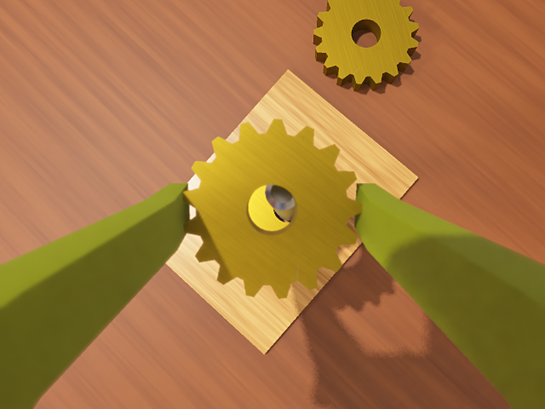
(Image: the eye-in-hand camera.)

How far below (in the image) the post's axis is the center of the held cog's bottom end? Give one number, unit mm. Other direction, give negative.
4
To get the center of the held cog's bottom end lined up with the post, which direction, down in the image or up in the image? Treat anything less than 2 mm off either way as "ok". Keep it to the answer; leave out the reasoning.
up
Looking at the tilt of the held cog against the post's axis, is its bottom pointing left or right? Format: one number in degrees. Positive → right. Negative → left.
-4
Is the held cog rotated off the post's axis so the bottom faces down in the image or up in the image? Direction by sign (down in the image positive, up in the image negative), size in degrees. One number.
-8
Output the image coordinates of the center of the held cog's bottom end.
[271, 207]
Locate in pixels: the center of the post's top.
[282, 191]
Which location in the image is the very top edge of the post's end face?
[282, 179]
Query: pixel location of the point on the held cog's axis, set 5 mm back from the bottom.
[271, 208]
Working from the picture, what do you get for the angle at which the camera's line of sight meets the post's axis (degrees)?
7 deg
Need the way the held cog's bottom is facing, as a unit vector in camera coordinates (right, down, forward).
[0.00, -0.06, 1.00]
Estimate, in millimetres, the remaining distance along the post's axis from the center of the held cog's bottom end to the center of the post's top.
Unclear when looking along the axis: roughly 0 to 12 mm. A look from the side would help.
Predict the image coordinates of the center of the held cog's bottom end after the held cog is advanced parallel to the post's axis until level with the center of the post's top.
[273, 208]
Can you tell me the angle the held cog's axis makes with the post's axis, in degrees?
9 deg
